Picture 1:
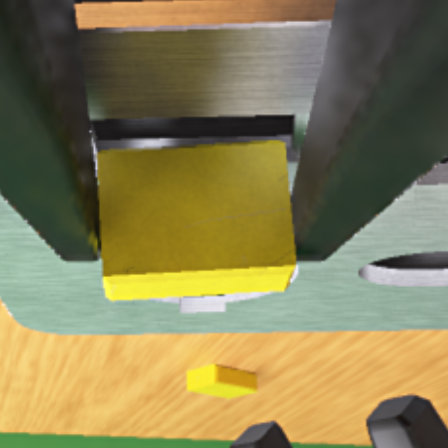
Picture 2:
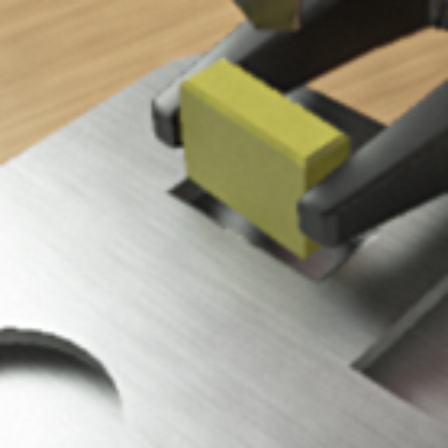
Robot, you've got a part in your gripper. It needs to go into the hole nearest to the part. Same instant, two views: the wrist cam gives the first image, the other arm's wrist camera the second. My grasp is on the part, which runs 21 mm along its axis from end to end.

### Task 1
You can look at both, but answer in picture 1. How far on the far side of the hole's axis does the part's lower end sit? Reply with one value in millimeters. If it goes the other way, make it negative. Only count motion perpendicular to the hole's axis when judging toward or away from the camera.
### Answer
1.1
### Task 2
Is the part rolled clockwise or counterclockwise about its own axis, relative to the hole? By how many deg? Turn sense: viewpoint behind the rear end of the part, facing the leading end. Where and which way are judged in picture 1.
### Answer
Clockwise, 3 degrees
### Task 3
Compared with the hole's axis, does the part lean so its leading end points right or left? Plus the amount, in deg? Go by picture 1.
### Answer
Left, 3 degrees
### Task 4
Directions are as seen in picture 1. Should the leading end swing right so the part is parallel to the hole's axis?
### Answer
Yes
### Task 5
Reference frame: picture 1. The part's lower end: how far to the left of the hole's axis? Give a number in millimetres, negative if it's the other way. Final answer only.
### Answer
0.4
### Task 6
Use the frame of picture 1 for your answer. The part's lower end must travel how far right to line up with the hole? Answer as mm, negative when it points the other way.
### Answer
0.4
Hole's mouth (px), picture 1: (192, 142)
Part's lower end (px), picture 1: (189, 156)
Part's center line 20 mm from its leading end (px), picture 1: (198, 279)
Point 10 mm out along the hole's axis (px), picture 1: (193, 203)
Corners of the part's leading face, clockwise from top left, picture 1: (102, 149), (278, 140), (272, 162), (105, 172)
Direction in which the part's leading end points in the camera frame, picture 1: [-0.06, -0.98, 0.21]
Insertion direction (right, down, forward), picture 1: [0.00, -0.98, 0.21]
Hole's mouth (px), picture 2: (270, 211)
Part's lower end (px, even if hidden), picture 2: (263, 205)
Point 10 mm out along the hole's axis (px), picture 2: (267, 165)
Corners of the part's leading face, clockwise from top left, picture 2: (193, 178), (226, 157), (337, 233), (304, 258)
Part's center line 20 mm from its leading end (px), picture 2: (261, 111)
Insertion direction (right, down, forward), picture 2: [0.02, 0.76, 0.65]
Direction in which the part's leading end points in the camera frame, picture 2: [-0.02, 0.73, 0.68]
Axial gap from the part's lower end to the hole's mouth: 1.8 mm
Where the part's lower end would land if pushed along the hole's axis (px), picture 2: (264, 213)
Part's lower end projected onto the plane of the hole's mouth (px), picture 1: (189, 145)
